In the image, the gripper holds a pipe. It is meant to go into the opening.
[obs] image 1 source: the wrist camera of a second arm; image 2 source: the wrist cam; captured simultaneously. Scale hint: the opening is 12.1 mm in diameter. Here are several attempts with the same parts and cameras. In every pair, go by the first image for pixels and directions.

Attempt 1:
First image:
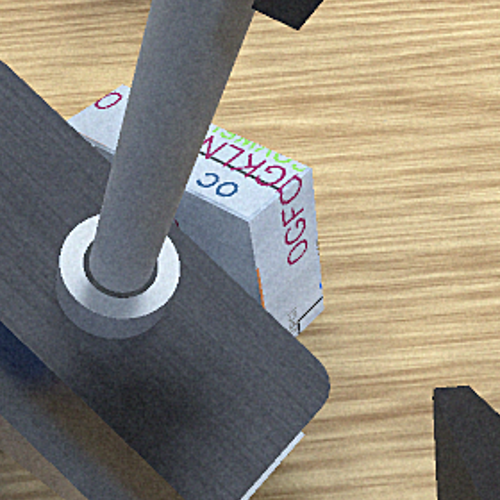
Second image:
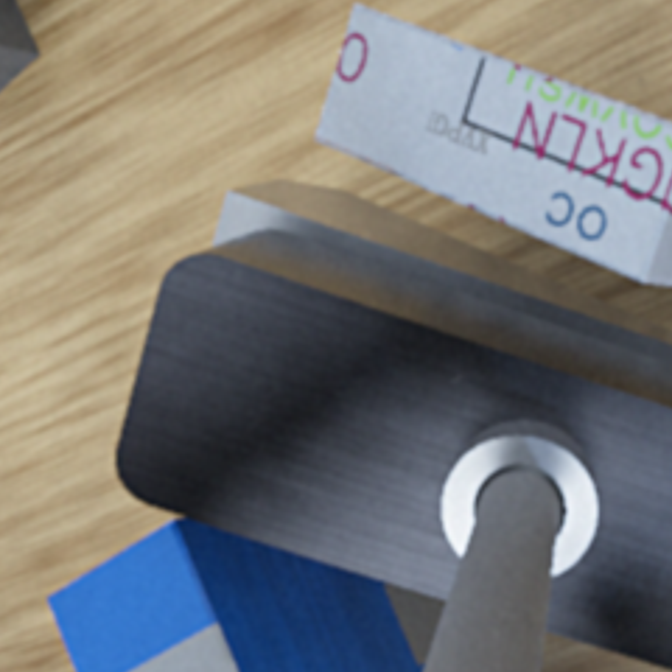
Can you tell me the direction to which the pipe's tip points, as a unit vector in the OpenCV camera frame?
[-0.35, 0.43, 0.83]

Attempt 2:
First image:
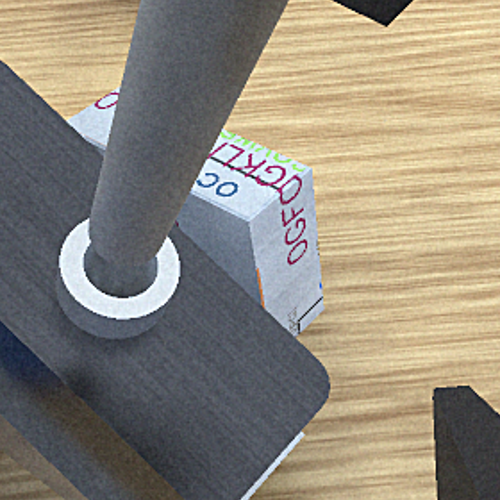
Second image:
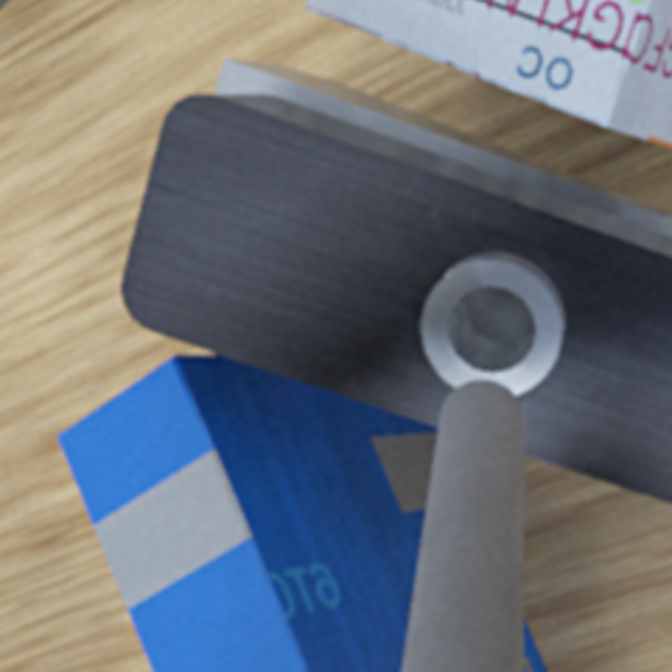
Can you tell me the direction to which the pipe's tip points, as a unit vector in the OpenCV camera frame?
[-0.33, 0.27, 0.90]
